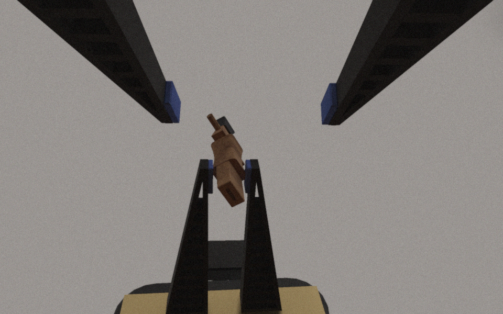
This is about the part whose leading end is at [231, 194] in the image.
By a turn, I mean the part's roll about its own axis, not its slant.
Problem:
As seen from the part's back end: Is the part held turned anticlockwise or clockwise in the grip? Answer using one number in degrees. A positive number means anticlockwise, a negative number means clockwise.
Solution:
-31

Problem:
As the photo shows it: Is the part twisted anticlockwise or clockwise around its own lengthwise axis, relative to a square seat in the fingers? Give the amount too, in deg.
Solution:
anticlockwise, 31°

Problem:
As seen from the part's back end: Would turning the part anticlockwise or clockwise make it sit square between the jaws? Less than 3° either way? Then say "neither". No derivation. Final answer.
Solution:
anticlockwise
